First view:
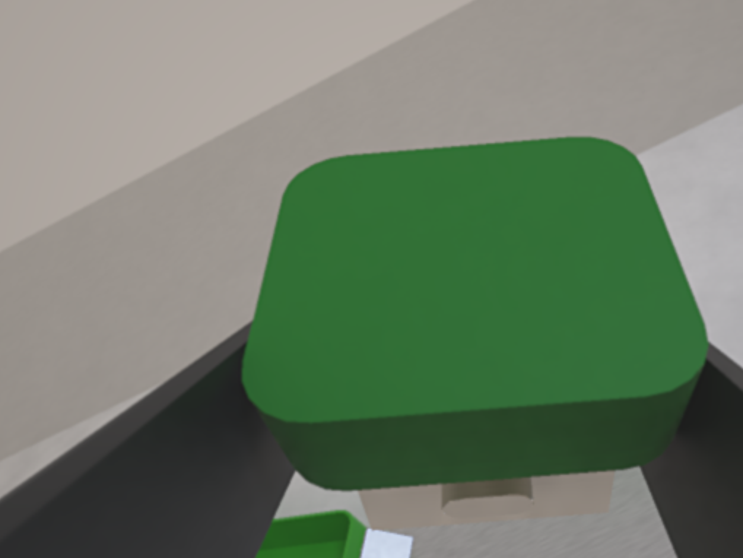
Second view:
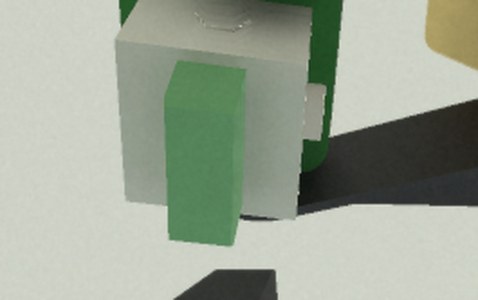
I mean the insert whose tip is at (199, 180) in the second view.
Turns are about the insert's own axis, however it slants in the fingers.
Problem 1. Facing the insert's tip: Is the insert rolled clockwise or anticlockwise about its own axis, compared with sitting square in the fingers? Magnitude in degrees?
clockwise, 4°
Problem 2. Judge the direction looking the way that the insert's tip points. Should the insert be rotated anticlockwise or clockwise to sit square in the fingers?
clockwise
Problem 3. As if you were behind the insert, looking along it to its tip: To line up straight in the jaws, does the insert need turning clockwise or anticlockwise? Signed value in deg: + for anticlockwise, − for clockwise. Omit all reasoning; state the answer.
-4
